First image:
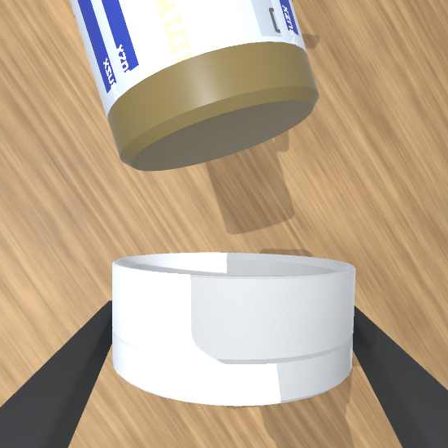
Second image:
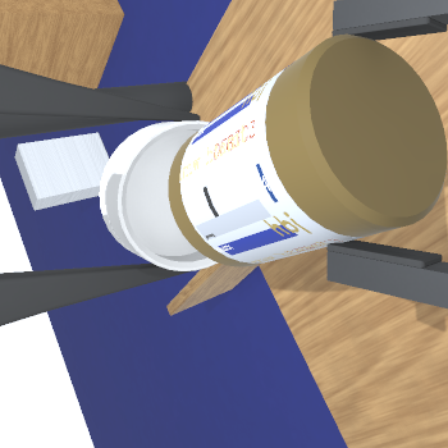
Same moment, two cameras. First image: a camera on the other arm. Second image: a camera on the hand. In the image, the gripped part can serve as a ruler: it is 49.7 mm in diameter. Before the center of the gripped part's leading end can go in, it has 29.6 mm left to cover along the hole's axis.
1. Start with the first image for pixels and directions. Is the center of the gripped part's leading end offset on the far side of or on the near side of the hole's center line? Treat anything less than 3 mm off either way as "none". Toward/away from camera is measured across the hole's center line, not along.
none

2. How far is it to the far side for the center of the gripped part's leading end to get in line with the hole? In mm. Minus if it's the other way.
-1

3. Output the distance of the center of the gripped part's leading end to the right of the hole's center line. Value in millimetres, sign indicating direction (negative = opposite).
-3

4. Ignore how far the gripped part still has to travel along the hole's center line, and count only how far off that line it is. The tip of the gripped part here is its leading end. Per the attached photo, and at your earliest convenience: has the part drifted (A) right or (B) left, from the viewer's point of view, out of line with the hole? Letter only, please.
B

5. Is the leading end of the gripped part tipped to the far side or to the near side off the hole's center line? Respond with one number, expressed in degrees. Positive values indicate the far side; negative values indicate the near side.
-1

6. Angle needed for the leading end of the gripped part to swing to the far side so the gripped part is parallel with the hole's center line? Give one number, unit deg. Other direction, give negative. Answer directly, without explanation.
1

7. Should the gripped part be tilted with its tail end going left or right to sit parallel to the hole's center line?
right

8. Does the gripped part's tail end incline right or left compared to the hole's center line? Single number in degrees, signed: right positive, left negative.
-18
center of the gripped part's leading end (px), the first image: [222, 140]
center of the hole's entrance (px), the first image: [233, 261]
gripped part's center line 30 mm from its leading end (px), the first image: [185, 21]
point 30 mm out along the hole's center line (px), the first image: [236, 138]
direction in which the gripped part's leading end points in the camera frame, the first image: [0.30, 0.95, 0.04]
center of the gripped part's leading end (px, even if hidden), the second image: [237, 193]
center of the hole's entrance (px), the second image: [197, 195]
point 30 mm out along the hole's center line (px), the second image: [234, 203]
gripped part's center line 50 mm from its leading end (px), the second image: [326, 151]
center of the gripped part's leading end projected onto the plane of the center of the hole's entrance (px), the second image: [200, 186]
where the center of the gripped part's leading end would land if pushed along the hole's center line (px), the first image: [220, 260]
